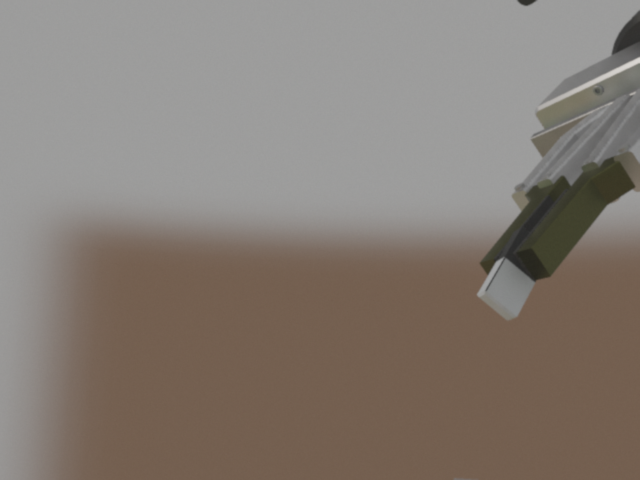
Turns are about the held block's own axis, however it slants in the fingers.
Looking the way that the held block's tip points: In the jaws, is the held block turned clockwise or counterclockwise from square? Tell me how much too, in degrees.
Clockwise, 13°
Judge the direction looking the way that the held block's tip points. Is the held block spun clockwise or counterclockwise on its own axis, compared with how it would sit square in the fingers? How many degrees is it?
Clockwise, 13°
